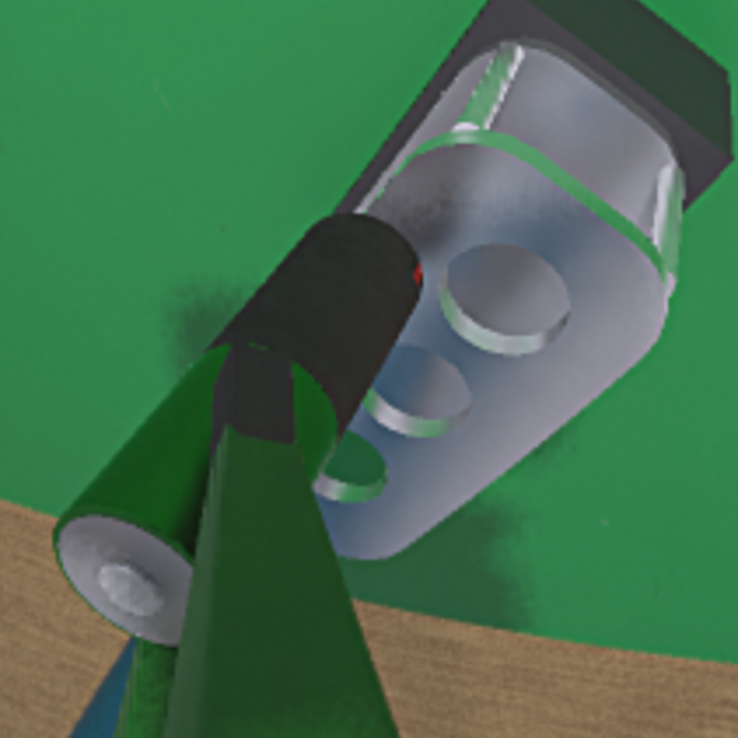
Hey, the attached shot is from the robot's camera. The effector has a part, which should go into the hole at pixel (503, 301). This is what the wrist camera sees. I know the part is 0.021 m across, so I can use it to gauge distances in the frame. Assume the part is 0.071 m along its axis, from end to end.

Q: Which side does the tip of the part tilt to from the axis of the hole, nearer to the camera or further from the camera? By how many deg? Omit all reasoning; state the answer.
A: 4 degrees further
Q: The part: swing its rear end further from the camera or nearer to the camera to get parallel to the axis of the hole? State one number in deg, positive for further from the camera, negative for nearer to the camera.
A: +4
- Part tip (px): x=359, y=271
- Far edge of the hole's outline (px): x=478, y=346
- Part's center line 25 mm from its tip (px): x=300, y=356
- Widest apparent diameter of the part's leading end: 132 px
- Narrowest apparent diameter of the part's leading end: 108 px
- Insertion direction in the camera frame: [0.40, -0.44, 0.80]
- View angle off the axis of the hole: 37 degrees
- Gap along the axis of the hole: 8.9 mm
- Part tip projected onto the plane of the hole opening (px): x=377, y=242
